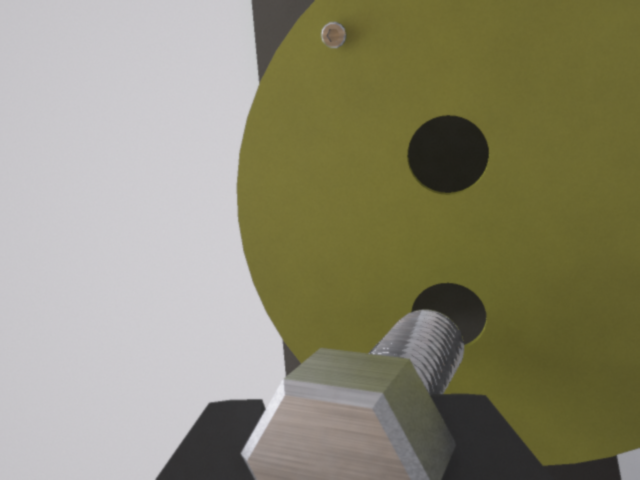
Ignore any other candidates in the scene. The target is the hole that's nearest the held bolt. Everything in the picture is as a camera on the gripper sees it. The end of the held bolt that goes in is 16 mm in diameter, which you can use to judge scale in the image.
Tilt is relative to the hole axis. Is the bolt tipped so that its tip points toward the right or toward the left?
Its tip points toward the right.
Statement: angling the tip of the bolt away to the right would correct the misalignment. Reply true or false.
false
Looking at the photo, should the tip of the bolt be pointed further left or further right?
It should be pointed further left.
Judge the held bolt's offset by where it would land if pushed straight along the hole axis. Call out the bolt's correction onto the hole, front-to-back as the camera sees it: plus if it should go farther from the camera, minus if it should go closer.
-2.8 mm
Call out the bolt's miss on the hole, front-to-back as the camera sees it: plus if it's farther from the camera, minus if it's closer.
+2.8 mm
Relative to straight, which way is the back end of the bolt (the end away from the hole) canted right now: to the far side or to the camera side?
Camera side
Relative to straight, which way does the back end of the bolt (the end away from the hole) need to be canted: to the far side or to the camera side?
Far side
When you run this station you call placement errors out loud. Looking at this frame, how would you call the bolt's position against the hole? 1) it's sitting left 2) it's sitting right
1
